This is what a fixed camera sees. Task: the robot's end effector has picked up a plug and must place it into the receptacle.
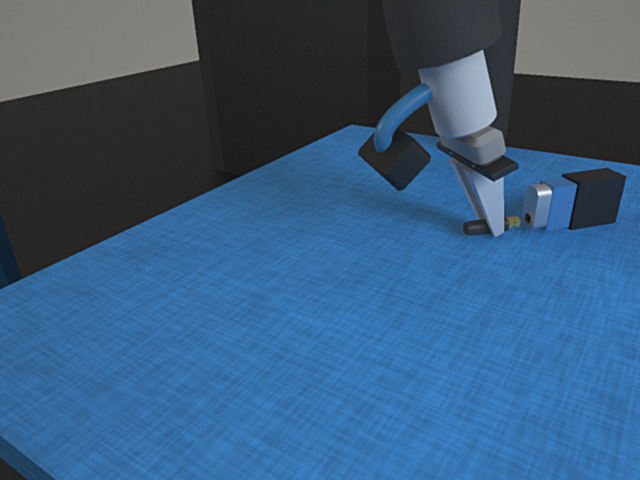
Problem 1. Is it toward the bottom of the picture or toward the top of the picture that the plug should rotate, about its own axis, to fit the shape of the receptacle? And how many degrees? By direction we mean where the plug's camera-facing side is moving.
Hard to tell from this view: somewhere between 36° up and 8° down. I'd look again from closer, or from another side.
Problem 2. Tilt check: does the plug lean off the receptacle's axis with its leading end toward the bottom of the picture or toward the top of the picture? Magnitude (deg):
down, 1°
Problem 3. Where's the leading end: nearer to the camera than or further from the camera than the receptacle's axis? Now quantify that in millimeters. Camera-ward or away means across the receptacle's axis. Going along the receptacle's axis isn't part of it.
further, 3.6 mm
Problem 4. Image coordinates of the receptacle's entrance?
[527, 218]
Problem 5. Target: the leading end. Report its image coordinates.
[518, 221]
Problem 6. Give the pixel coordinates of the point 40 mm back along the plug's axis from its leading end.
[476, 227]
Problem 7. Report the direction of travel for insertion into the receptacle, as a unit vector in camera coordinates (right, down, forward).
[0.96, -0.15, 0.22]
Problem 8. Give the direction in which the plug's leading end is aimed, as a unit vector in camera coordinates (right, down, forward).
[0.98, -0.13, 0.15]
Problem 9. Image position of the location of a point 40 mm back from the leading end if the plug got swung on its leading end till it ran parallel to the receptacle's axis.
[477, 228]
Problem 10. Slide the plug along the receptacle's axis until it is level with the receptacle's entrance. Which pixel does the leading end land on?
[525, 220]
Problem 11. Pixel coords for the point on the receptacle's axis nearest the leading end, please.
[520, 219]
